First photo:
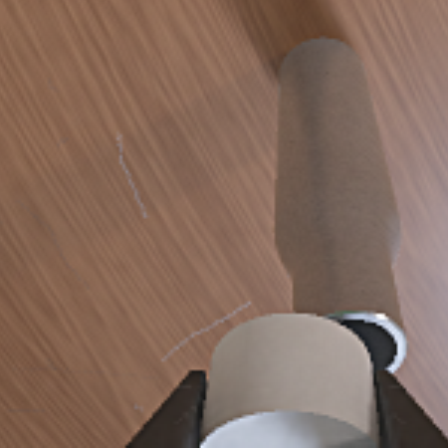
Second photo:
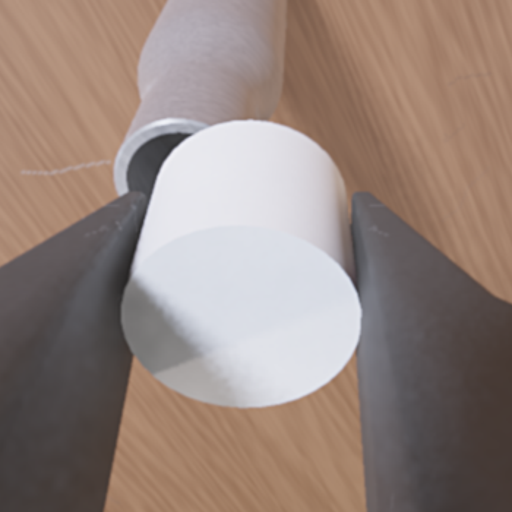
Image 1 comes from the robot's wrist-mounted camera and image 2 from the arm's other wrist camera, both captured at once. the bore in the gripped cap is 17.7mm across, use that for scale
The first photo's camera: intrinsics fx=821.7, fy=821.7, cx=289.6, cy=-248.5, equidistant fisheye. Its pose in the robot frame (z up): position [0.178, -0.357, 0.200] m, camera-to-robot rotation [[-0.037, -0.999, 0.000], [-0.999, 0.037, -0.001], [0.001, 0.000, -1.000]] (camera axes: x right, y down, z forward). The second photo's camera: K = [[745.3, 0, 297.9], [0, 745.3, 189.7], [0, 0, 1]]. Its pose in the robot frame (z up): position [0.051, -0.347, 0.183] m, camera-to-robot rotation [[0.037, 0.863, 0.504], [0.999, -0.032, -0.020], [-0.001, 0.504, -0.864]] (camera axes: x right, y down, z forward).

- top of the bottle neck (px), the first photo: (350, 352)
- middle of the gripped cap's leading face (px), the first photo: (290, 369)
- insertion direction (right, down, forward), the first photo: [0.00, 0.00, 1.00]
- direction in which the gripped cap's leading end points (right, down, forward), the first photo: [0.01, 0.02, 1.00]
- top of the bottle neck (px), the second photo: (182, 182)
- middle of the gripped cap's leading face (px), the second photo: (251, 205)
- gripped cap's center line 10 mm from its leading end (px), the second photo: (246, 259)
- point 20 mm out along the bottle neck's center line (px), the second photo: (153, 287)
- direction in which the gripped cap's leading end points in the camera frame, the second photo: [-0.01, -0.52, 0.85]
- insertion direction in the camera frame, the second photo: [0.00, -0.50, 0.86]
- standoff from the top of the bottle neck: 4 mm
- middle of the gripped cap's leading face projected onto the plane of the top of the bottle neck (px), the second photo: (253, 187)
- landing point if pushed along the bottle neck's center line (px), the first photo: (290, 350)
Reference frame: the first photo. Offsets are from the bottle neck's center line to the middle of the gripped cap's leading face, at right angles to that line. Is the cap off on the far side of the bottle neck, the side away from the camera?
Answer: No
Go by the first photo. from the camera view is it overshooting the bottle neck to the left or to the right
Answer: to the left
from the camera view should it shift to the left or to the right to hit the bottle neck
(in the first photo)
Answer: to the right
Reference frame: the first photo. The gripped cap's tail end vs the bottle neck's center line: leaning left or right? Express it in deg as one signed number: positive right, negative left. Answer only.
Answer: -1
